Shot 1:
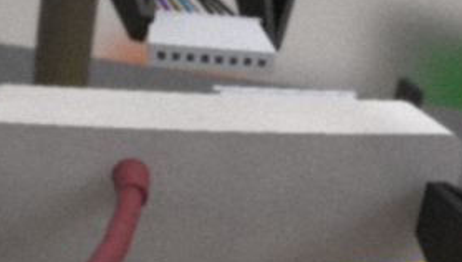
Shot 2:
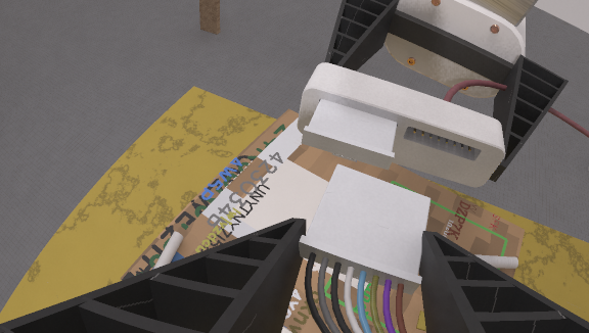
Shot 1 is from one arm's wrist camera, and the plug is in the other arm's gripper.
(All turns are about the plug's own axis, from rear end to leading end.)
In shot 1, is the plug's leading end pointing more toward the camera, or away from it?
Toward

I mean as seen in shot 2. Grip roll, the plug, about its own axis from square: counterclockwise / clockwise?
Clockwise

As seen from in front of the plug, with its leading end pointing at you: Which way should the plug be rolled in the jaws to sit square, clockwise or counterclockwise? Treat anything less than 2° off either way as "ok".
Clockwise
